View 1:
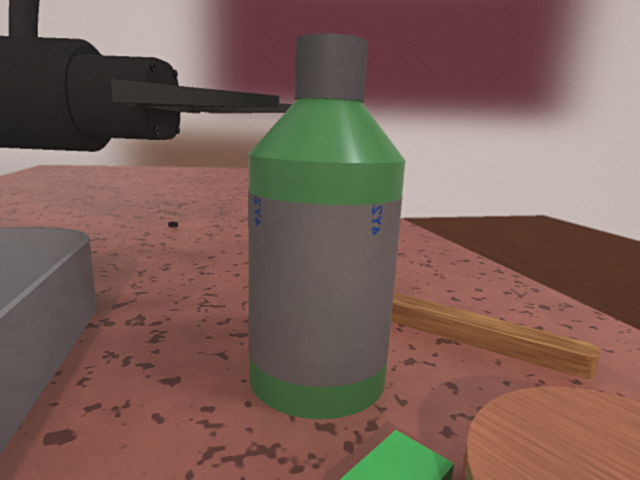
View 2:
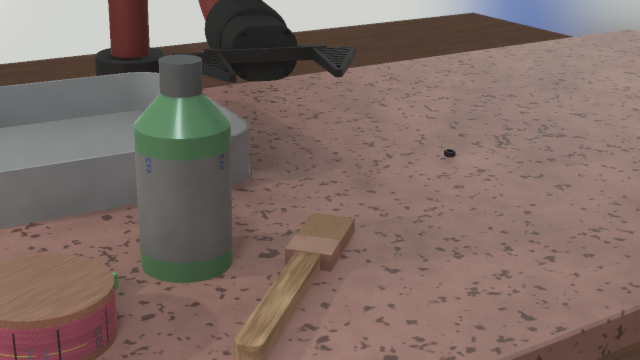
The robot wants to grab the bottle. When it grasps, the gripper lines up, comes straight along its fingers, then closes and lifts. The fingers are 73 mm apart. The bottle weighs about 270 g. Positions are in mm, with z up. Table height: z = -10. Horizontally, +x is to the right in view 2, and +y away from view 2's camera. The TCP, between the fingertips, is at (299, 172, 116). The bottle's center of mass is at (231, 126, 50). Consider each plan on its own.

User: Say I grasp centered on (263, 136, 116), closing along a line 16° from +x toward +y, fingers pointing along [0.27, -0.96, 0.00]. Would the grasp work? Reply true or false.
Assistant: false

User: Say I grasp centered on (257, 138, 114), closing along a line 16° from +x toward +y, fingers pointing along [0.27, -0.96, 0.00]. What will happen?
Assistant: A finger hits the bottle on the way in.
